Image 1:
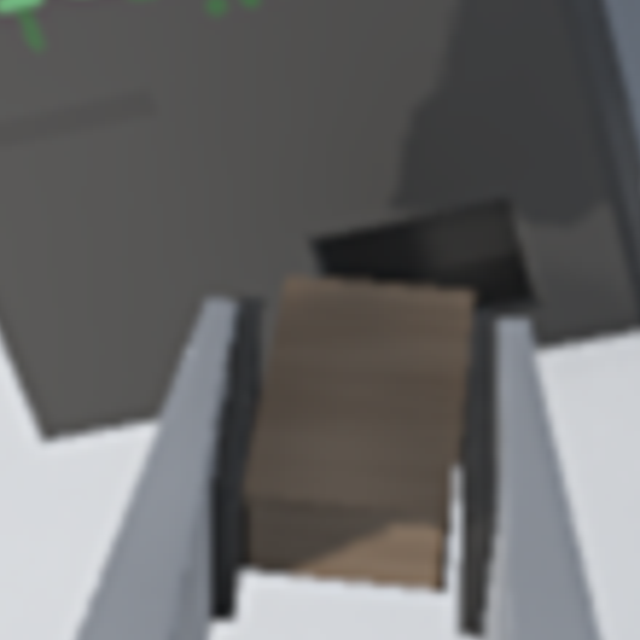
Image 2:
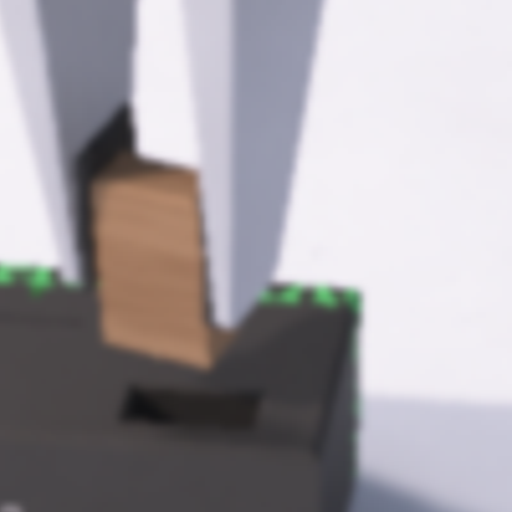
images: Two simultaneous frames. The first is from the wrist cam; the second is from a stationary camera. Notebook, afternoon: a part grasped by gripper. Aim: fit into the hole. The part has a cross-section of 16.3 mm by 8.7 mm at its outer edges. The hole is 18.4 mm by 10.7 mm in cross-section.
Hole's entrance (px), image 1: (425, 272)
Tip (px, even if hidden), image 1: (377, 316)
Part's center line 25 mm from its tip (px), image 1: (348, 522)
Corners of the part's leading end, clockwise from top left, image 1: (295, 277), (464, 293), (458, 354), (294, 338)
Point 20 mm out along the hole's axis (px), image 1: (409, 392)
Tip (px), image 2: (171, 342)
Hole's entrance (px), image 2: (193, 405)
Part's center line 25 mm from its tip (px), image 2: (160, 193)
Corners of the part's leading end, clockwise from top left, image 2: (136, 316), (230, 339), (207, 367), (112, 344)
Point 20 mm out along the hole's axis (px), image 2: (194, 278)
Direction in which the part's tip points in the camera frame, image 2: [0.02, 0.86, 0.51]
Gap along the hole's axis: 9.0 mm
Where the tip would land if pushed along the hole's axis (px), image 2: (171, 399)
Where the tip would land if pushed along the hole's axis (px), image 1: (386, 265)

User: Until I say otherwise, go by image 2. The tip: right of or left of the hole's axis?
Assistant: Left

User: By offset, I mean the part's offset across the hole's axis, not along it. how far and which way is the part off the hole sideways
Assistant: 3.1 mm left

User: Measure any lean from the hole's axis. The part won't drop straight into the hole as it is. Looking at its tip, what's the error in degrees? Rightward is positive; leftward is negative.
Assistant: +3.8°

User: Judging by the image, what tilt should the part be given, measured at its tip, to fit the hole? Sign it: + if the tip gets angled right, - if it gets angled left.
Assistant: -3.8°

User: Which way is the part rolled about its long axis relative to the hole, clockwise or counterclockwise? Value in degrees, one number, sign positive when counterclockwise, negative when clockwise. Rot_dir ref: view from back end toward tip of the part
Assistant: -18.7

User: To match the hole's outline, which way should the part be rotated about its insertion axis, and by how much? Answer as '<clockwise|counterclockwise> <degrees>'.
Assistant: counterclockwise 18.7

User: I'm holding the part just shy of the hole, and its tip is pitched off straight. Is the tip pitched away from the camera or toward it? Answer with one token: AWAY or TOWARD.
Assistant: AWAY

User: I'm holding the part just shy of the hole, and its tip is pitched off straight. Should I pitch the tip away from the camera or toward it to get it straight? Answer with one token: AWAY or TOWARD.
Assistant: TOWARD

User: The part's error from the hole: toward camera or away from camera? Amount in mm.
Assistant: Away from camera, 1.9 mm.

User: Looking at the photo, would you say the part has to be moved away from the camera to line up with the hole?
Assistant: No

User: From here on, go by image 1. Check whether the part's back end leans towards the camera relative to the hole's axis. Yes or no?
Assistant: No

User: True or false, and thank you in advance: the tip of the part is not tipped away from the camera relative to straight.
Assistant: True

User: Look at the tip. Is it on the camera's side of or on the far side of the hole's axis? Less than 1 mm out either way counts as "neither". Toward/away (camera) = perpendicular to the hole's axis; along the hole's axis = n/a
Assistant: neither
